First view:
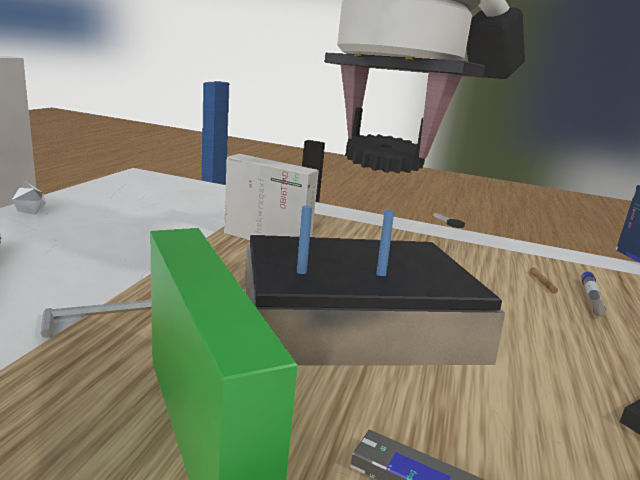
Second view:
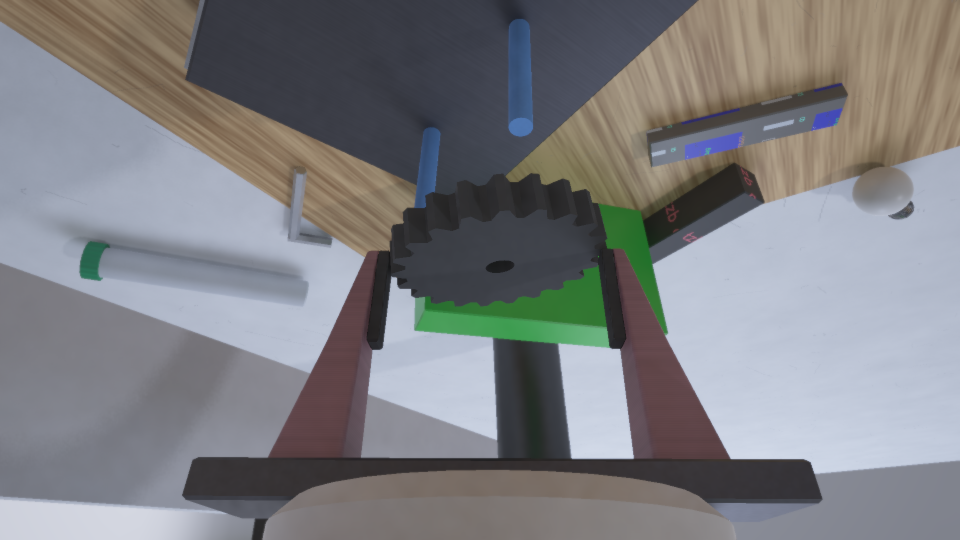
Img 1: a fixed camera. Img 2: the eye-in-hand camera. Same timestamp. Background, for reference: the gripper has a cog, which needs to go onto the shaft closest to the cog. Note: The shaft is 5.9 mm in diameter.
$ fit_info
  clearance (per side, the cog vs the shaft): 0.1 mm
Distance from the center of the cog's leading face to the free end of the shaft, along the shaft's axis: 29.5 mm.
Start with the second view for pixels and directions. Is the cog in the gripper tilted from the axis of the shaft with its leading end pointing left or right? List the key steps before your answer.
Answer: Leading end at (495, 235)
10 mm back along its center line: (501, 277)
If it were straight, that would be at (494, 274)
The difference has a component of 7.0 px right
At about 4.86 px/mm, that's 7.0 / 4.86 = 1.4 mm
Its rear end leans asin(1.4 / 10) = 8° that way, so its leading end points left
Final answer: Left
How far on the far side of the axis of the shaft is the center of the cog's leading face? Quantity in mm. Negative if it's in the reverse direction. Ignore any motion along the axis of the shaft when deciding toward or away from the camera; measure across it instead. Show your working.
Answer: The second view: leading end at (495, 235), shaft at (520, 127)
The first view: leading end at (384, 158), shaft at (389, 210)
Let g be the gap along the axis, d the offset away from the second view's camera, and s the offset to the right in the second view
s ≈ -5.8 mm
In the second view it looks 22.2 mm out along the axis: 0.68 g + 0.74 d + 0.02 s = 22.2
In the first view it looks 28.9 mm out along the axis: 0.98 g - 0.18 d - 0.12 s = 28.9
Solving: g = 29.4 mm, d = 3.2 mm
Final answer: +3.2
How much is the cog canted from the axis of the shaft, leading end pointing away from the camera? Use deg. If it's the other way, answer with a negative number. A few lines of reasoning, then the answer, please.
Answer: Leading end at (495, 235)
10 mm back along its center line: (501, 277)
If it were straight, that would be at (494, 274)
The difference has a component of 3.4 px away from the camera
At about 2.54 px/mm, that's 3.4 / 2.54 = 1.3 mm
Its rear end leans asin(1.3 / 10) = 7° that way, so its leading end points towards the camera
Final answer: -7
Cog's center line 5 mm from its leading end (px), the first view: (385, 150)
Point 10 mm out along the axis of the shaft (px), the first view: (391, 194)
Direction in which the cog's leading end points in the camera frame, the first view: [-0.10, 0.88, 0.47]
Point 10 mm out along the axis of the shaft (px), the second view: (521, 157)
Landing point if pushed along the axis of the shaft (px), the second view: (497, 137)
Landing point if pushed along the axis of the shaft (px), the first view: (378, 209)
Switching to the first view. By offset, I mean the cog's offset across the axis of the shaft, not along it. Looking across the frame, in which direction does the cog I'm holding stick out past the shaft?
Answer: To the left.
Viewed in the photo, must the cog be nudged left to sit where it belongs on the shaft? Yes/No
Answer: No
